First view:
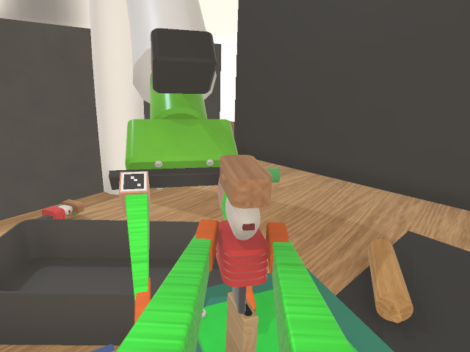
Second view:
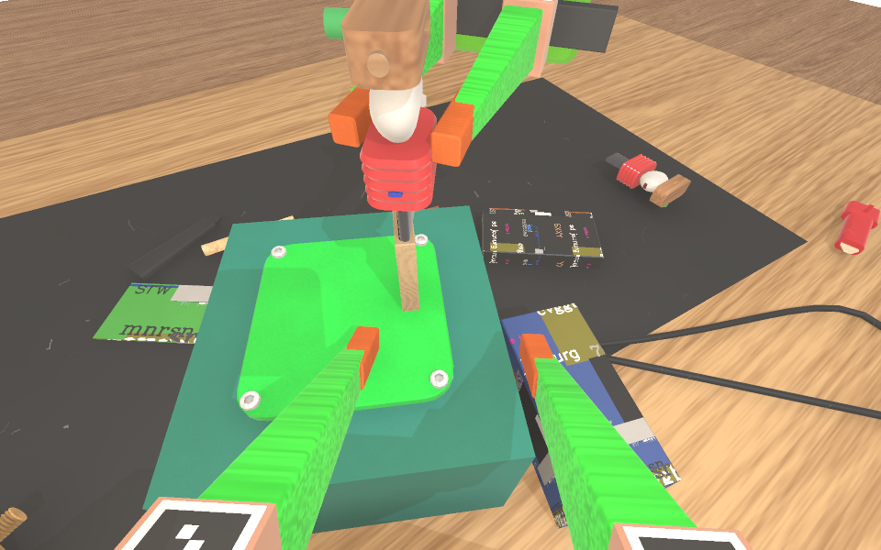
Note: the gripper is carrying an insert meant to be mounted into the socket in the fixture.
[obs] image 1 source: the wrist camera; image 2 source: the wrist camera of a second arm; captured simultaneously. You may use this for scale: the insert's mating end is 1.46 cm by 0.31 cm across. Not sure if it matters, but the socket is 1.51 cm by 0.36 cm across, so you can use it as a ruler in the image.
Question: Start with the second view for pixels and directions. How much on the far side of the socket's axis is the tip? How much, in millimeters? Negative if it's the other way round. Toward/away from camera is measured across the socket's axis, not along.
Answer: -1

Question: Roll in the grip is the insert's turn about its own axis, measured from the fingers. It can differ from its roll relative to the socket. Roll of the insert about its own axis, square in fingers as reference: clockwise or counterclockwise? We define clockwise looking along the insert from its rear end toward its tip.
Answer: Counterclockwise

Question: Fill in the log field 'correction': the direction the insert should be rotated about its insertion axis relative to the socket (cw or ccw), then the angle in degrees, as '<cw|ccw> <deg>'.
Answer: ccw 11

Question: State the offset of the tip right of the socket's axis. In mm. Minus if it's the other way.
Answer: 1

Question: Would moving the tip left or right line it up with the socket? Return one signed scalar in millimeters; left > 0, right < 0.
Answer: 1
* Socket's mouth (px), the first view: (242, 303)
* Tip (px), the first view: (238, 302)
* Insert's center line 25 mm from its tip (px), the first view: (240, 250)
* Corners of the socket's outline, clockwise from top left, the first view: (231, 293), (239, 291), (253, 314), (245, 316)
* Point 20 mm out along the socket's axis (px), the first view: (244, 262)
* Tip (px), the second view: (407, 226)
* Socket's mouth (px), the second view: (403, 224)
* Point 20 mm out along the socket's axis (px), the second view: (398, 171)
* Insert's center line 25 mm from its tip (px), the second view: (402, 157)
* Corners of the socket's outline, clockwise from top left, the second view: (396, 209), (407, 208), (410, 240), (398, 241)
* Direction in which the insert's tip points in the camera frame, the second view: [-0.01, 0.64, 0.77]
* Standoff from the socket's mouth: 0 mm
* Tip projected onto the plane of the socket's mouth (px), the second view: (407, 226)
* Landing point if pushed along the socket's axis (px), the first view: (238, 302)

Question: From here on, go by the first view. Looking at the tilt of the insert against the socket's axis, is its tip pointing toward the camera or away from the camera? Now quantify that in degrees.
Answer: 0°
